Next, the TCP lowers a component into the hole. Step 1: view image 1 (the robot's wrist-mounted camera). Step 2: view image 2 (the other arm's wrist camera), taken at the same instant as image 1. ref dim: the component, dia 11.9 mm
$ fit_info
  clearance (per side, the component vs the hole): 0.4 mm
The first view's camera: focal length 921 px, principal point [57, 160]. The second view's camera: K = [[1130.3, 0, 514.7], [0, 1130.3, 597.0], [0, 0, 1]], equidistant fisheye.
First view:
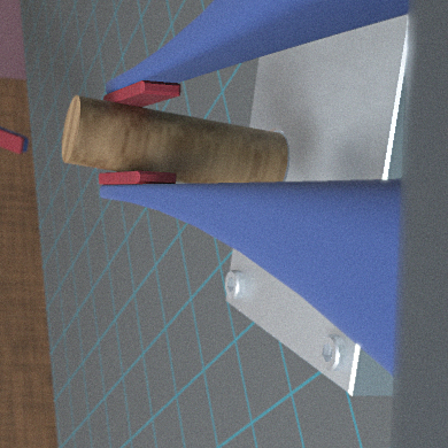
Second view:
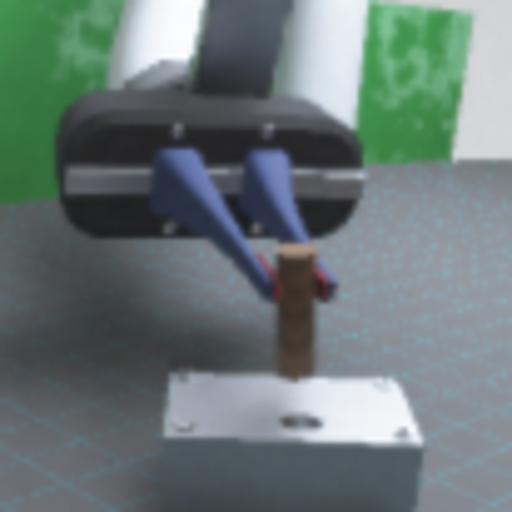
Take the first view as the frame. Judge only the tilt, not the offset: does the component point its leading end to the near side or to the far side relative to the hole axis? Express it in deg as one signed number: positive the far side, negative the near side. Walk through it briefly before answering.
Leading end at [272, 164]
30 mm back along its center line: [115, 136]
If it were straight, that would be at [116, 153]
The difference has a component of 2.9 px to the far side
At about 1.81 px/mm, that's 2.9 / 1.81 = 1.6 mm
Its tail end leans asin(1.6 / 30) = 3° that way, so its leading end points to the near side
So: -3
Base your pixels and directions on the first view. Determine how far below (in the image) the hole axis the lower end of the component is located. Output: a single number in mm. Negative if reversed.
0.7
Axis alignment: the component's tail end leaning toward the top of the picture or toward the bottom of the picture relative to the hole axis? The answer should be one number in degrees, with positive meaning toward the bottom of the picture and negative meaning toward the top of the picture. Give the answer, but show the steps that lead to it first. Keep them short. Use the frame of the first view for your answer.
Leading end at [272, 164]
30 mm back along its center line: [115, 136]
If it were straight, that would be at [116, 153]
The difference has a component of 16.8 px toward the top of the picture
At about 5.72 px/mm, that's 16.8 / 5.72 = 2.9 mm
Its tail end leans asin(2.9 / 30) = 6° that way, so its leading end points toward the bottom of the picture
So: -6
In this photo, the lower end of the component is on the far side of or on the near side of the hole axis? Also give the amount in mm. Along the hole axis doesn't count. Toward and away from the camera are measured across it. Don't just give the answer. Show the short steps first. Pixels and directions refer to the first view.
The first view: leading end at [272, 164], hole at [273, 161]
The second view: leading end at [295, 373], hole at [301, 421]
Let g be the gap along the axis, d the offset away from the first view's camera, and s the offset downward in the first view
s ≈ 0.7 mm
In the first view it looks 0.1 mm out along the axis: 0.88 g + 0.47 d = 0.1
In the second view it looks 14.1 mm out along the axis: 0.93 g - 0.36 d + 0.09 s = 14.1
Solving: g = 8.8 mm, d = -16.3 mm
So: Near side, 16.3 mm
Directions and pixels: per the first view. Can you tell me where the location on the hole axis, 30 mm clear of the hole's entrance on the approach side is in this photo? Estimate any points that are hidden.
[132, 151]
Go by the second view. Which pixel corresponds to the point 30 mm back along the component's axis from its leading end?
[295, 277]
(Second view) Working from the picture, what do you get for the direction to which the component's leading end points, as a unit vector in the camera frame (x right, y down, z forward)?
[-0.09, 0.82, 0.57]
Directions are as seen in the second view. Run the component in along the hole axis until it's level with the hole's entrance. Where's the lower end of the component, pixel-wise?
[292, 401]
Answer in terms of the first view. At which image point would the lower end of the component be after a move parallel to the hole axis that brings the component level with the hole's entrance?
[315, 167]
